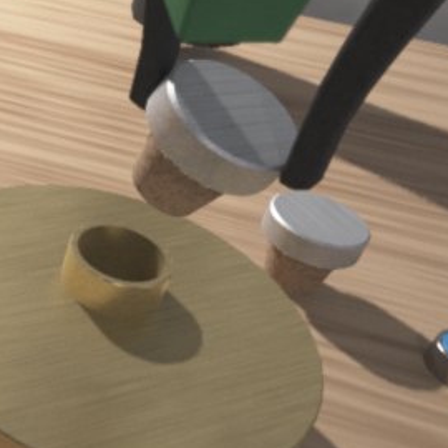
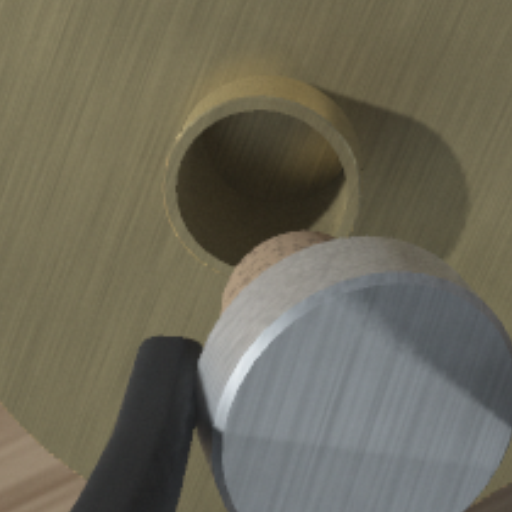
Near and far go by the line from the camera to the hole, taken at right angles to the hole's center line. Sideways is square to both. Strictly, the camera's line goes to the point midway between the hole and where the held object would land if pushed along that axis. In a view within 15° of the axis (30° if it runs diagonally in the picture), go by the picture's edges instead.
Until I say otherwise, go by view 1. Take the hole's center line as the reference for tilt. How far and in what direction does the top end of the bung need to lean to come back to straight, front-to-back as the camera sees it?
10° away from the camera
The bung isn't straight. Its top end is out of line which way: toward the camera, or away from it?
toward
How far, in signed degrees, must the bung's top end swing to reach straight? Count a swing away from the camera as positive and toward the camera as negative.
+10°
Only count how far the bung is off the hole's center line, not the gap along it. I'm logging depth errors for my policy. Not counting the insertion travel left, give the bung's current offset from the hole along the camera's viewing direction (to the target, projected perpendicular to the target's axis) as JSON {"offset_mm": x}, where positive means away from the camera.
{"offset_mm": -6.8}
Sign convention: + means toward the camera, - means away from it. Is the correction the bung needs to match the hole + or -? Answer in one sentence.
The correction is -.
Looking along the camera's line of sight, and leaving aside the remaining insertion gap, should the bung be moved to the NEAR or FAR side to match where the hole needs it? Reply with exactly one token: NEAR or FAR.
FAR
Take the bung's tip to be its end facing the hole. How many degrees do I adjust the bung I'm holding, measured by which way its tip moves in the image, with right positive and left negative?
18°
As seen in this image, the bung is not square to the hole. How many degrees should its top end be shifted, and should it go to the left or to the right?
18 degrees, to the left
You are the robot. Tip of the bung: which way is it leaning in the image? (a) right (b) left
b
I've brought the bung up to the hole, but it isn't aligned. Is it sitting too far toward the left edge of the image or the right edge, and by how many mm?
The right edge, 5.6 mm
